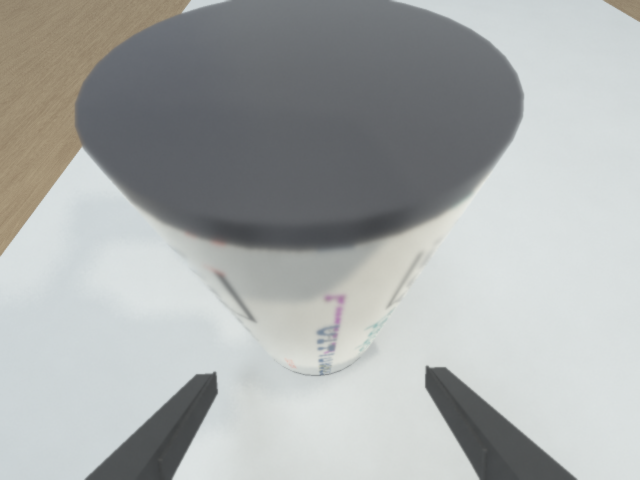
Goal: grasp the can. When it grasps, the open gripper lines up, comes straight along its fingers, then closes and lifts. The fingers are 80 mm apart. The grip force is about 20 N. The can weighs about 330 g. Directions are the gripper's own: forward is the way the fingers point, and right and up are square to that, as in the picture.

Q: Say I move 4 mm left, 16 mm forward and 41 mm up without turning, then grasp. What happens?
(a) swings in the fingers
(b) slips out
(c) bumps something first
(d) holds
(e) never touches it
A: d

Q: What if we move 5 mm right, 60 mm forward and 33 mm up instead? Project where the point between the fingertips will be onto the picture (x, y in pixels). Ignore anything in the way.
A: [327, 262]
